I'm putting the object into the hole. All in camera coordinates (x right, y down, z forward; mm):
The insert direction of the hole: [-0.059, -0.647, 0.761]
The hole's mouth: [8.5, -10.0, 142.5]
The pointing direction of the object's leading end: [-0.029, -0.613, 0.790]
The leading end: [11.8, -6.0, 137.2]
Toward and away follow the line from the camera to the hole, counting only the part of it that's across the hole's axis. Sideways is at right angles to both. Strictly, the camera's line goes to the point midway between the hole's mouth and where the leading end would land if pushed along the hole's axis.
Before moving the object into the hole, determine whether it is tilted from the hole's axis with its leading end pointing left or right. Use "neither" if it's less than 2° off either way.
neither
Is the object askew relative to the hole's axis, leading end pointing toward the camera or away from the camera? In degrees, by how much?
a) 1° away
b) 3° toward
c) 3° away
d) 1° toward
c
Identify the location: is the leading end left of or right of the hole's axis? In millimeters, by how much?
right, 3 mm
